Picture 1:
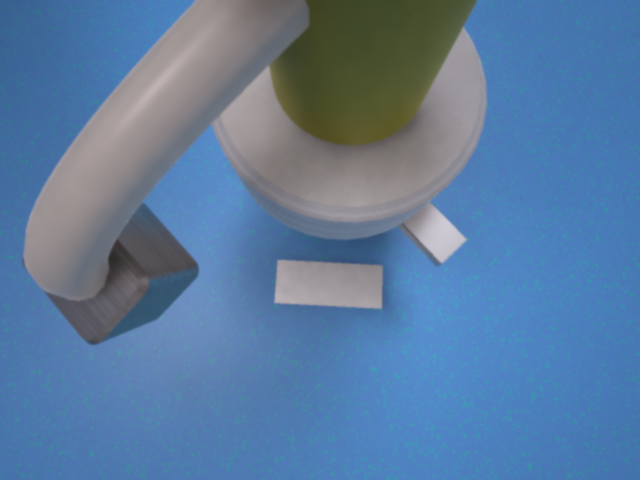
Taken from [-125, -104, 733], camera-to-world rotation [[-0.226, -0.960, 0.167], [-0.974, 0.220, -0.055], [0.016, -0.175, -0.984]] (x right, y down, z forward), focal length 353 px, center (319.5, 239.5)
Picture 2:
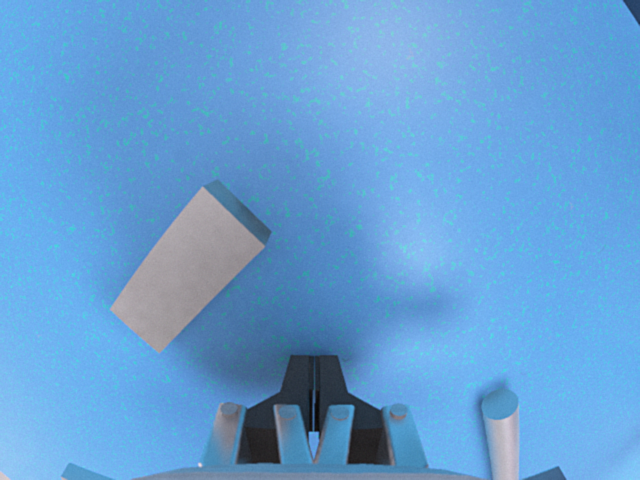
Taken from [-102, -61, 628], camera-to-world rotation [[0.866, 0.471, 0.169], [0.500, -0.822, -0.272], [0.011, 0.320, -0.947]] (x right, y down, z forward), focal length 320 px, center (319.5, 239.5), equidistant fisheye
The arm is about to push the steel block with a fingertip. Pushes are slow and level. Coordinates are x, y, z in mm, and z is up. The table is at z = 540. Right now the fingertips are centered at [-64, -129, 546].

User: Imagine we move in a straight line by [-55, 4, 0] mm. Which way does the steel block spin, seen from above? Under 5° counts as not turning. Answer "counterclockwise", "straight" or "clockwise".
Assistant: clockwise
